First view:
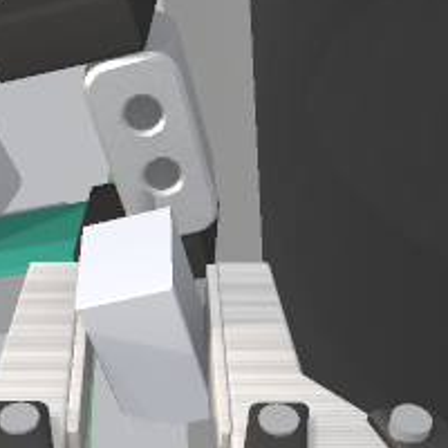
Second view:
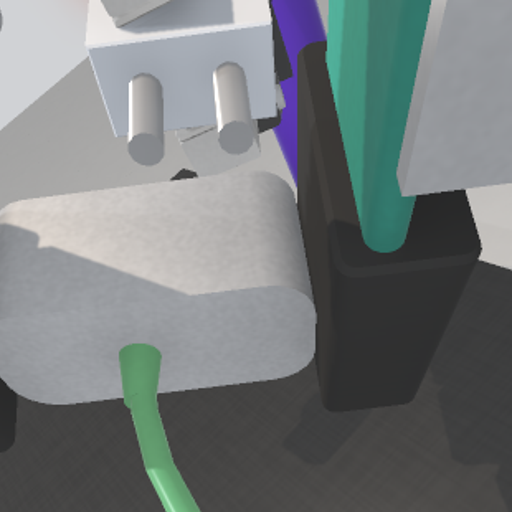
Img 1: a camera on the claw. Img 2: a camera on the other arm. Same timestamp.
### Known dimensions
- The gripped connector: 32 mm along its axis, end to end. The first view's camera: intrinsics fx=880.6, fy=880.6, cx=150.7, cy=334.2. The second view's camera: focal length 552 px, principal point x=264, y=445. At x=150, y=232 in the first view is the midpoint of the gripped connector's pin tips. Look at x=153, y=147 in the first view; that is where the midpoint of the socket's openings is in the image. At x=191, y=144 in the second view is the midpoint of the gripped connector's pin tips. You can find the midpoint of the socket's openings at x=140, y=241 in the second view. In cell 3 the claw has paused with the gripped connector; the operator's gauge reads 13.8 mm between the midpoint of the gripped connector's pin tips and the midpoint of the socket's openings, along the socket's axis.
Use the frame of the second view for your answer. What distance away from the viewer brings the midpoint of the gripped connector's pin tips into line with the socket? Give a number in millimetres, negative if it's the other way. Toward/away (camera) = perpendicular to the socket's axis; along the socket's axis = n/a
4
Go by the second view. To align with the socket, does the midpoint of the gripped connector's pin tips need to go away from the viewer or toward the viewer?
Away
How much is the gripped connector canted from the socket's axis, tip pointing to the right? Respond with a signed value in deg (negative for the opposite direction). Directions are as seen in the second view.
0
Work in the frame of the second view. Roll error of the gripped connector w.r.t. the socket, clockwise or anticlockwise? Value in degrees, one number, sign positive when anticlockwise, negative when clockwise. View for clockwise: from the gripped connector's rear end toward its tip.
0
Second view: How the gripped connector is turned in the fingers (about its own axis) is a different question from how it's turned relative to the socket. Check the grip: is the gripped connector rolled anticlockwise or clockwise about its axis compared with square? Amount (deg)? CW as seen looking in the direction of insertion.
Anticlockwise, 16°
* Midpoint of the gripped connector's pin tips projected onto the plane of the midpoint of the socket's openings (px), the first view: x=151, y=186
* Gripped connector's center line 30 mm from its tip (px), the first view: x=150, y=358
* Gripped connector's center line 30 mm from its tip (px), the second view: x=184, y=20
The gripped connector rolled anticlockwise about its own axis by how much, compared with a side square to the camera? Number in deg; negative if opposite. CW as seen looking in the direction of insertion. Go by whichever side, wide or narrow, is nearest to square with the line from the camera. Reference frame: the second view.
-8
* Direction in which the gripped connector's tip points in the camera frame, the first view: [0.00, -0.66, 0.75]
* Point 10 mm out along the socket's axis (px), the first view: x=153, y=178
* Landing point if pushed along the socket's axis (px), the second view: x=195, y=217
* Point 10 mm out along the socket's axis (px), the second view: x=141, y=186
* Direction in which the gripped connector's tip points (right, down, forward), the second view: [0.10, 0.89, -0.45]
